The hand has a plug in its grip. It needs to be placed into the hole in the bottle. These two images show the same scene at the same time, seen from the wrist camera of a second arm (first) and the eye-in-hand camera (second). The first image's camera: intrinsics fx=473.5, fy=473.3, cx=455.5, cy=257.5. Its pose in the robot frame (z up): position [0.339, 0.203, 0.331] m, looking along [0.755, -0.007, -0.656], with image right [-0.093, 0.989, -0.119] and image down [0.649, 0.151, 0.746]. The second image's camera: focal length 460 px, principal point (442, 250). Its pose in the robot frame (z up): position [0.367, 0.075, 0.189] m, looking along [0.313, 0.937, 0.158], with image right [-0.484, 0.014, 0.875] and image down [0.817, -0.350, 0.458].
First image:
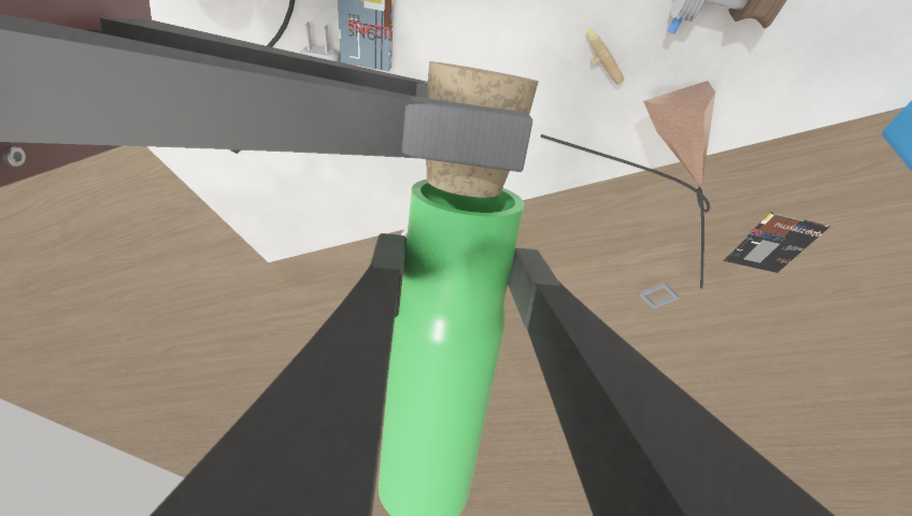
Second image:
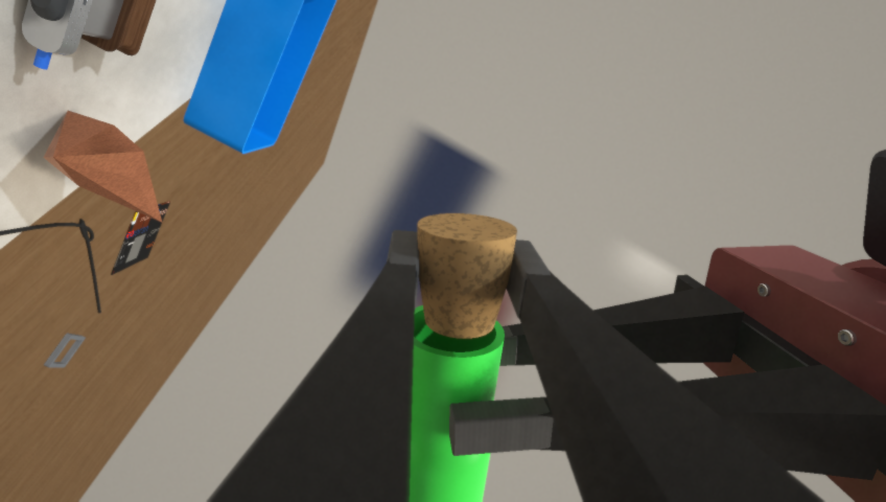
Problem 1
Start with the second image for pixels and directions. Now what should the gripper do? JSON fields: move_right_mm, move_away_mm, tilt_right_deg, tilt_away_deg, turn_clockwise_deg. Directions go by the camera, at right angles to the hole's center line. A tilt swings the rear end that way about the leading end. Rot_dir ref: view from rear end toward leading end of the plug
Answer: {"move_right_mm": -2.0, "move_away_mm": 1.4, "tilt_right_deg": 2, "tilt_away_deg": -1, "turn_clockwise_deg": 0}
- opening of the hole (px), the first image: (468, 194)
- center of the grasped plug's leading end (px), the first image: (464, 184)
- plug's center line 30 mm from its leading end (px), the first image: (483, 73)
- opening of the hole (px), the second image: (452, 327)
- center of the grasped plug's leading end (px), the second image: (459, 320)
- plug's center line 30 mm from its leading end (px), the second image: (467, 228)
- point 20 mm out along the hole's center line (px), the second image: (459, 269)
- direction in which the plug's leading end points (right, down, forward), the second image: [-0.06, 0.94, 0.32]
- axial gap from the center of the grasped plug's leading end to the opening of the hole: 3.4 mm
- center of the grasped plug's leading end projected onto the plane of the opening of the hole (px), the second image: (458, 330)
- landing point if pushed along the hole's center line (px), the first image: (462, 196)
